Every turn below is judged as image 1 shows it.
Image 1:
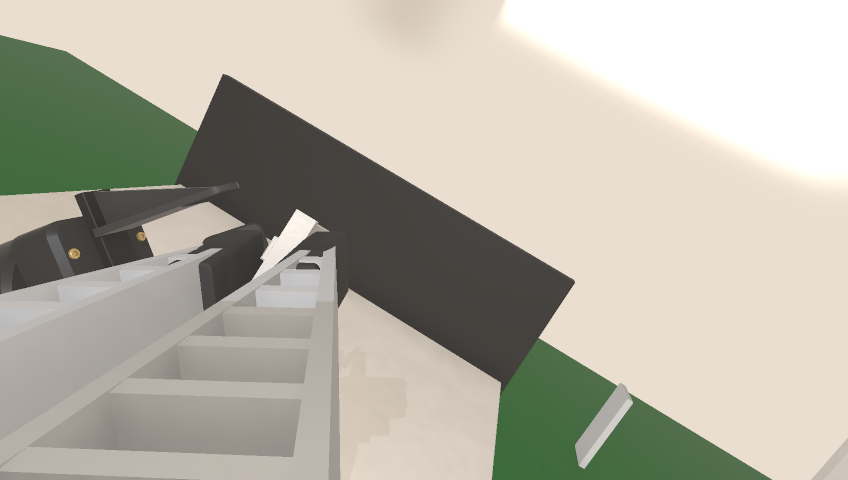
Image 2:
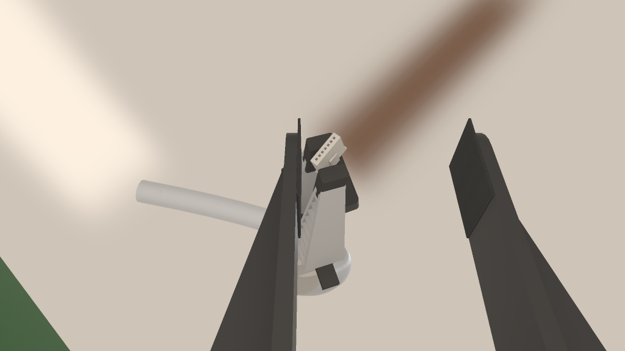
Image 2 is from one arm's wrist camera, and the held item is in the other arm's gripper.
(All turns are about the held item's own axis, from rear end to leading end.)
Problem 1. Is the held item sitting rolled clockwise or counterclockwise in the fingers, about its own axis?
Clockwise
